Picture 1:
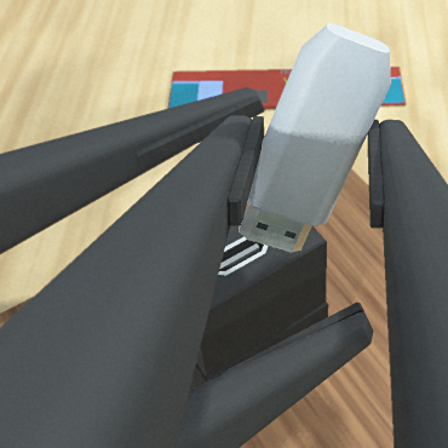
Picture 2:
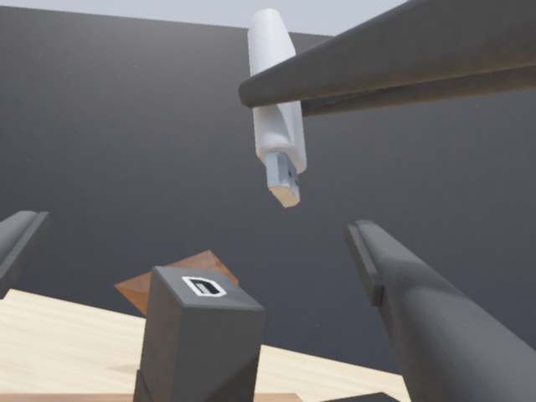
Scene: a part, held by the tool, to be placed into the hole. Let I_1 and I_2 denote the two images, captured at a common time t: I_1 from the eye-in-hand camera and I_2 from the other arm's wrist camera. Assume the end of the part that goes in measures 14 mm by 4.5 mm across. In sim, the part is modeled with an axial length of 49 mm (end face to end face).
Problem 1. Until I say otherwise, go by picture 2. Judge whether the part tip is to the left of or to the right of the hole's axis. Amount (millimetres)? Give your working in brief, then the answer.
Bottom at (285, 196), hole at (204, 286)
Gap along the axis ≈ 22.9 mm
Pushed straight in, it lands at (272, 291)
Its miss has a component of 67.1 px right
Scale that way ≈ 4.25 px/mm
Offset = 67.1 / 4.25 = 15.8 mm
Answer: Right, 15.8 mm
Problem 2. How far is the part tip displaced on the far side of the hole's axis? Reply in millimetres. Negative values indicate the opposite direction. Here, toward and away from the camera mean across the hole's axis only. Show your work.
Picture 2: bottom at (285, 196), hole at (204, 286)
Picture 1: bottom at (269, 240), hole at (238, 254)
Let g be the gap along the axis, d the offset away from picture 2's camera, and s the offset to the right in picture 2
s ≈ 15.8 mm
In picture 2 it looks 23.2 mm out along the axis: 0.98 g + 0.22 d - 0.01 s = 23.2
In picture 1 it looks 6.8 mm across the axis (right is positive): 0.99 d + 0.12 s = 6.8
Solving: g = 22.7 mm, d = 5.0 mm
Answer: 5.0
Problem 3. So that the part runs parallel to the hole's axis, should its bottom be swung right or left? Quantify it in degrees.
Left, 11°
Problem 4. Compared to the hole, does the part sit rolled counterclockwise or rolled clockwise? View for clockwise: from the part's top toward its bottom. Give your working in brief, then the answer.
Across its bottom, its midline runs from (276, 198) to (294, 195)
Matched to the hole, that would run from (276, 196) to (294, 197)
So it's rolled about 38° clockwise
Answer: Clockwise
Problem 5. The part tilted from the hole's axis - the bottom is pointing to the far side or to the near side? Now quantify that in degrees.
Near side, 26°
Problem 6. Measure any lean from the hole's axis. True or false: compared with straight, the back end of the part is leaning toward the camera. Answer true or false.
false
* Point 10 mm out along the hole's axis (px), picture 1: (235, 228)
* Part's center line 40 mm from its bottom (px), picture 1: (340, 78)
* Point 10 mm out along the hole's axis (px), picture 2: (210, 244)
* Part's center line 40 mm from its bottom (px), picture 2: (273, 53)
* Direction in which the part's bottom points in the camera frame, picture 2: [0.07, 0.93, -0.36]
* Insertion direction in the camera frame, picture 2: [-0.14, 0.99, 0.08]
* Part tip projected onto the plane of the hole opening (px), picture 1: (273, 302)
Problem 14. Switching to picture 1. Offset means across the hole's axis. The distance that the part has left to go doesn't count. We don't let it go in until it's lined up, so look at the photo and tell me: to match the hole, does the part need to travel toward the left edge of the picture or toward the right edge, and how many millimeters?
Toward the left edge, 7.3 mm
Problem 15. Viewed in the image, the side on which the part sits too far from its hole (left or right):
Right
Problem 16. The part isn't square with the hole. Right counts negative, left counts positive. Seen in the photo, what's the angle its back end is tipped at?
-23°
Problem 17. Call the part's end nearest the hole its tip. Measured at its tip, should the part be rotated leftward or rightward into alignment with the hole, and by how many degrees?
Rightward, 23°
